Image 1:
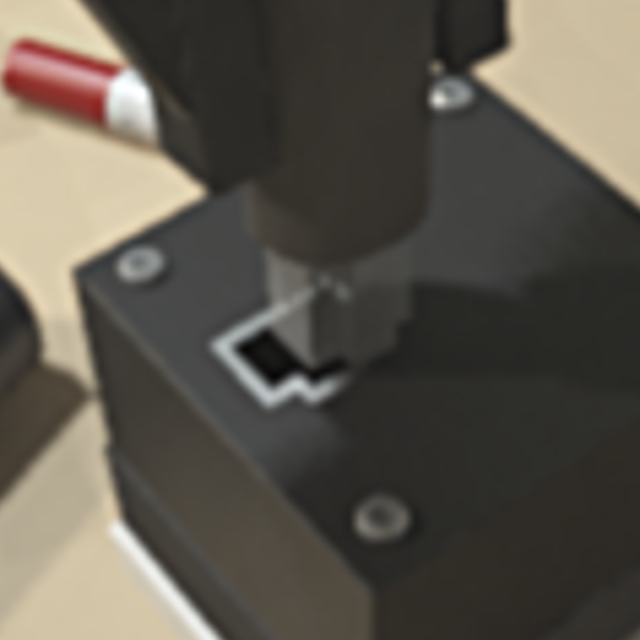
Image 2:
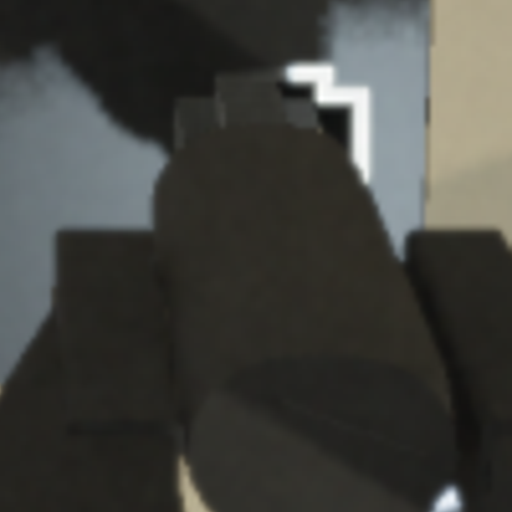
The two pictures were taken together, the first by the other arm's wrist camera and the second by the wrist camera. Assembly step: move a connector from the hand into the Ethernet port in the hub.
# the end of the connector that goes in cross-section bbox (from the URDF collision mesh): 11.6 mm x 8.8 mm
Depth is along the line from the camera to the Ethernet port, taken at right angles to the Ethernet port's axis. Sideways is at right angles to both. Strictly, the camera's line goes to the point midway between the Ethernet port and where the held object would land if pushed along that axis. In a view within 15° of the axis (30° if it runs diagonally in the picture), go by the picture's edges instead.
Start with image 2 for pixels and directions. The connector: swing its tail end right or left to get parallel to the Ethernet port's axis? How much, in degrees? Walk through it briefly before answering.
Tip at x=241, y=132
30 mm back along its center line: x=282, y=299
If it were straight, that would be at x=300, y=283
The difference has a component of 22.1 px left
At about 14.45 px/mm, that's 22.1 / 14.45 = 1.5 mm
Its tail end leans asin(1.5 / 30) = 3° that way, so its tip points right
=> right, 3°
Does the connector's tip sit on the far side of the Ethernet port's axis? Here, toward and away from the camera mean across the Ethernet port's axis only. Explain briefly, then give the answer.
Image 2: tip at x=241, y=132, Ethernet port at x=284, y=144
Image 1: tip at x=340, y=325, Ethernet port at x=301, y=338
Let g be the gap along the axis, d the offset away from image 2's camera, and s the offset to the right in image 2
s ≈ -3.1 mm
In image 2 it looks -2.4 mm out along the axis: 0.39 g + 0.92 d + 0.02 s = -2.4
In image 1 it looks 1.1 mm out along the axis: 0.65 g + 0.43 d - 0.63 s = 1.1
Solving: g = 0.5 mm, d = -2.8 mm
=> no
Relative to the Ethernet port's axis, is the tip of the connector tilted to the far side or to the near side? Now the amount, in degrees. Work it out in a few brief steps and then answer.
If it were straight, the connector would be seen about 22° from end-on
It's seen about 23° from end-on
Its tail end leans 23 - 22 = 1° to the far side, so its tip points to the near side
=> near side, 1°
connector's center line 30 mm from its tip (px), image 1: x=334, y=79
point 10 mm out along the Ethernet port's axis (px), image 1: x=296, y=268
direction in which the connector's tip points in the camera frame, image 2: [0.04, -0.28, 0.96]
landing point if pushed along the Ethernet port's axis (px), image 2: x=240, y=130
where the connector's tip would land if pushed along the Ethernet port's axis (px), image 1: x=340, y=328
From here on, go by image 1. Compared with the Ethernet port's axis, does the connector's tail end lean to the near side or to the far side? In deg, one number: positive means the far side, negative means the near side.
3
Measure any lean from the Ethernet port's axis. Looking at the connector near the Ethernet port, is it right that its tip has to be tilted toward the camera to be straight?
No
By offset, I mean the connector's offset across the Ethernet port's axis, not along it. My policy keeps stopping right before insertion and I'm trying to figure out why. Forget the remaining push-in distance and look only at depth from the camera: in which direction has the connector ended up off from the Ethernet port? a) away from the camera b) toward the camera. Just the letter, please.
a
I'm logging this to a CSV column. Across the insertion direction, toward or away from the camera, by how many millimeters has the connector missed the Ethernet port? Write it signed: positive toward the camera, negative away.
-1.1
